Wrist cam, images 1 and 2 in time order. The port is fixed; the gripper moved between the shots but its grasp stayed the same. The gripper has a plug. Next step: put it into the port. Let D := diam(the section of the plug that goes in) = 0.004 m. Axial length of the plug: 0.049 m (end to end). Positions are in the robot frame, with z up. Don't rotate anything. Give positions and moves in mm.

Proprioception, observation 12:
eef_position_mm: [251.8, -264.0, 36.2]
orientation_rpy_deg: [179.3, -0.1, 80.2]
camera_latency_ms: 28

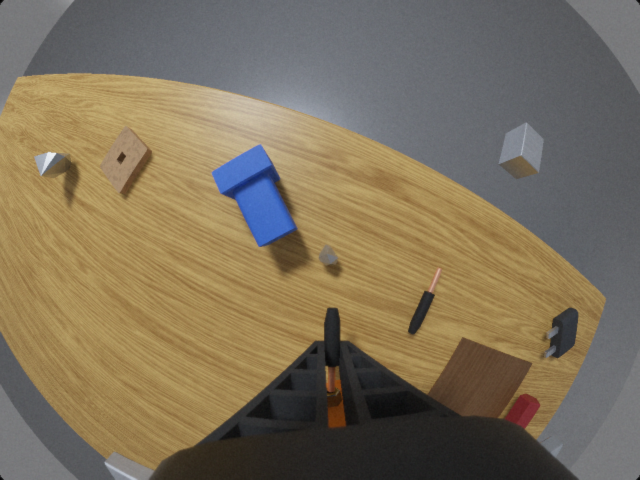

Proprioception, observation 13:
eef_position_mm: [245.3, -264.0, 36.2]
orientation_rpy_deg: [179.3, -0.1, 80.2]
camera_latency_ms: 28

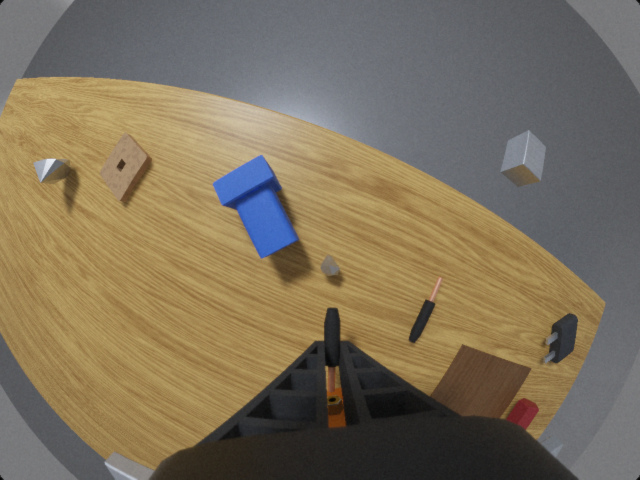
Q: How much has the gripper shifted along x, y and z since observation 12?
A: [-6.5, 0.0, 0.0]
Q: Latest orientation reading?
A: [179.3, -0.1, 80.2]
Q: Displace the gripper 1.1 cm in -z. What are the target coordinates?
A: [245.3, -264.0, 25.2]
